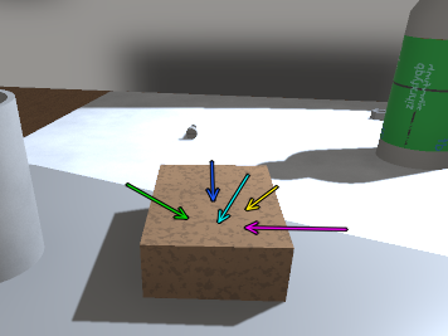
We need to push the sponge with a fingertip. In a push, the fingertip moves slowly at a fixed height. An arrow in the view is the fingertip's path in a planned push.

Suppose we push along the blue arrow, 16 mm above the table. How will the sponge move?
It slides along with almost no turn.
